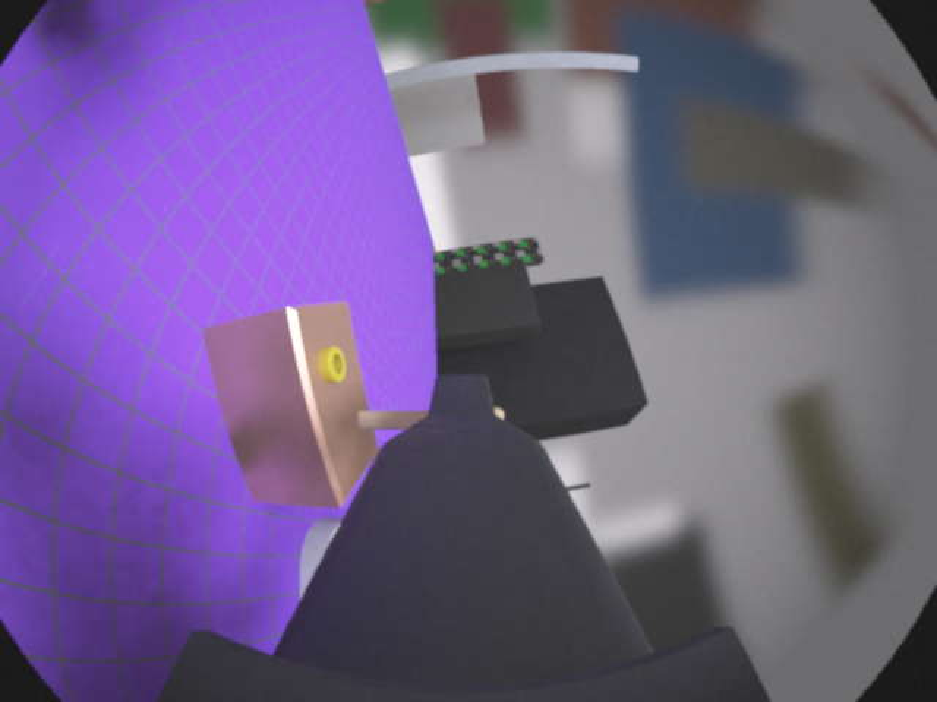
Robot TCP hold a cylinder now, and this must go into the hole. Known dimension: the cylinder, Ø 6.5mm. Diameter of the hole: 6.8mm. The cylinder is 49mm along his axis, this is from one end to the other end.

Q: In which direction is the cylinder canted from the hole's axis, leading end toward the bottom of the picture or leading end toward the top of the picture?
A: Up
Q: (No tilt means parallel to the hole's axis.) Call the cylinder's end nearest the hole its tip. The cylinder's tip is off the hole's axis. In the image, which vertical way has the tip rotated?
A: Up
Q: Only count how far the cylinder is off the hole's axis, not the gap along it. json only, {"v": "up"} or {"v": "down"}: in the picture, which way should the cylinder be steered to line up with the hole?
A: {"v": "up"}
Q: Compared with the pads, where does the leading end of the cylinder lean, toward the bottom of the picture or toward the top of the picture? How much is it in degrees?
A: Up, 4 deg
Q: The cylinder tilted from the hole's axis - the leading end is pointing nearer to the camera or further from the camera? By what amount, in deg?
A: Nearer, 18 deg
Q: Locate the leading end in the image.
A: [358, 419]
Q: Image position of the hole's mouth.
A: [337, 364]
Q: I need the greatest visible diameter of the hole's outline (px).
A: 20 px
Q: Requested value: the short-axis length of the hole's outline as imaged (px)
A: 9 px
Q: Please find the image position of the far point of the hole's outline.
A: [342, 364]
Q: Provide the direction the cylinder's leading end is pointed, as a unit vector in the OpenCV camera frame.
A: [-0.98, -0.01, -0.20]
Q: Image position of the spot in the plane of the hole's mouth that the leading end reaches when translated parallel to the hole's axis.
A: [345, 420]
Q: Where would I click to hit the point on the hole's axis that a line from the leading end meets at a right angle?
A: [350, 362]
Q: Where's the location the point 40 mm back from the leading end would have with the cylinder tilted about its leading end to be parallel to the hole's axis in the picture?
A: [479, 407]
